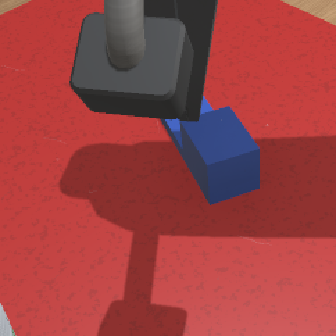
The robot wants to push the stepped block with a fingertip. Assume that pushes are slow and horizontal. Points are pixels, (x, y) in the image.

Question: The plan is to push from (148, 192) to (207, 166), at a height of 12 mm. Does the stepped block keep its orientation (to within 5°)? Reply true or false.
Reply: false
